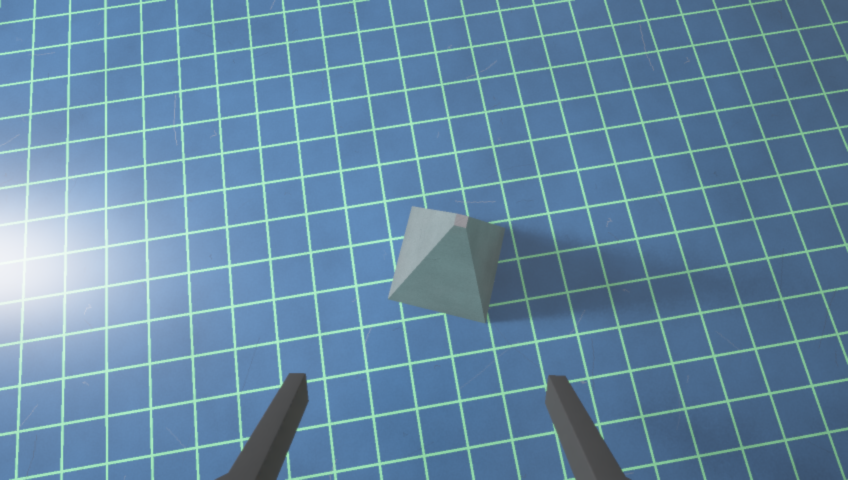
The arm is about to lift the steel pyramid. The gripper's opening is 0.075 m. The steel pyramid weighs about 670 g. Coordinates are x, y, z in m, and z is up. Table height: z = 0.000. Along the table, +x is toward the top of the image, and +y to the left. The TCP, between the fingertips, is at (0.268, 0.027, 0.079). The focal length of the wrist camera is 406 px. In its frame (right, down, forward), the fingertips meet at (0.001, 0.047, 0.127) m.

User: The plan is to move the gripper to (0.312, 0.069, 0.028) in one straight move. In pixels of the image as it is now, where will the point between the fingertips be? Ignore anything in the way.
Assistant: (334, 273)

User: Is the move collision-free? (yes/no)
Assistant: no
